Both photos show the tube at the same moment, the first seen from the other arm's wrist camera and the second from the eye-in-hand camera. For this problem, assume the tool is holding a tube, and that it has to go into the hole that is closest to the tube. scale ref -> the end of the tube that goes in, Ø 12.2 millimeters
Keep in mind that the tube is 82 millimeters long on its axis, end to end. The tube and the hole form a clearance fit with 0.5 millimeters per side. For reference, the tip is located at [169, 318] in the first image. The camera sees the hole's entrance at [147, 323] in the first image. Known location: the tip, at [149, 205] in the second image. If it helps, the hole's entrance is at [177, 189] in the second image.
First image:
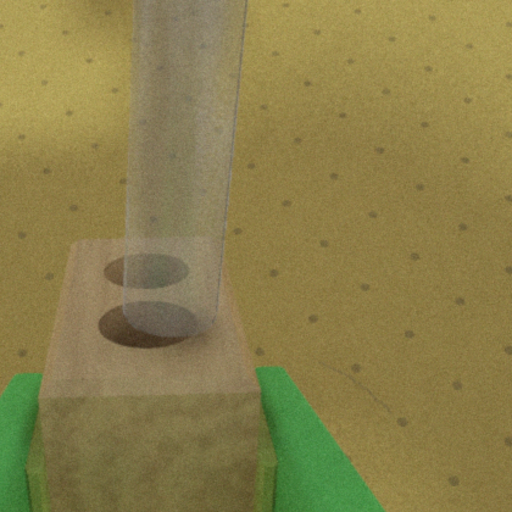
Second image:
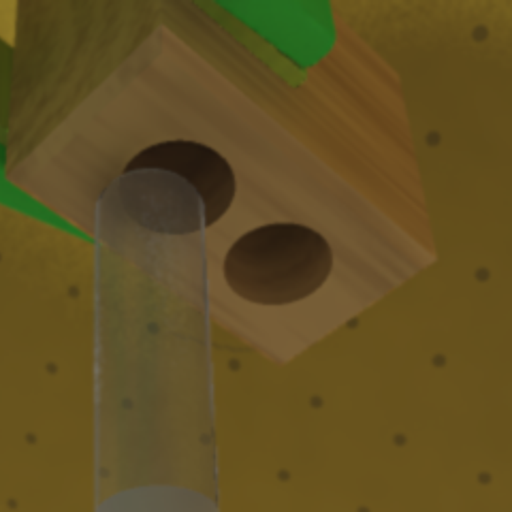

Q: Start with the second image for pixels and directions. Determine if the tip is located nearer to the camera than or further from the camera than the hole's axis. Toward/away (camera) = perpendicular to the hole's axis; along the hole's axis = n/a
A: Further
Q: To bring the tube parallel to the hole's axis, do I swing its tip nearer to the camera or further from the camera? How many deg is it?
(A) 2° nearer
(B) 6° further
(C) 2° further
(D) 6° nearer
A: B
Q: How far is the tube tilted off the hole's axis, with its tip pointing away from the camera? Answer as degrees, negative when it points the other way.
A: -6
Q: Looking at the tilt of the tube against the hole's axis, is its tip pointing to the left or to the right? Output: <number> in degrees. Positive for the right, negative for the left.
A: 0
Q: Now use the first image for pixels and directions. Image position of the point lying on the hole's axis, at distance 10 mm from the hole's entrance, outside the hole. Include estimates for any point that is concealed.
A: [145, 252]
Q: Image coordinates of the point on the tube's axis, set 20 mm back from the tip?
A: [180, 162]
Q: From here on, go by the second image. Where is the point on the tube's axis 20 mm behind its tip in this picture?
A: [152, 348]
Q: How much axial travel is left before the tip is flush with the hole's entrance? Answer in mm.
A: 1.5 mm
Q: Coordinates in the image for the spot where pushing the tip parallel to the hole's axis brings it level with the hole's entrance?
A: [149, 196]
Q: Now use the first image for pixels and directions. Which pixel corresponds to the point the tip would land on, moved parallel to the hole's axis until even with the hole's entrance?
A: [169, 328]
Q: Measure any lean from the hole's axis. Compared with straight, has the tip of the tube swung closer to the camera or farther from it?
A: closer
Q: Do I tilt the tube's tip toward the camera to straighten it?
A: No.
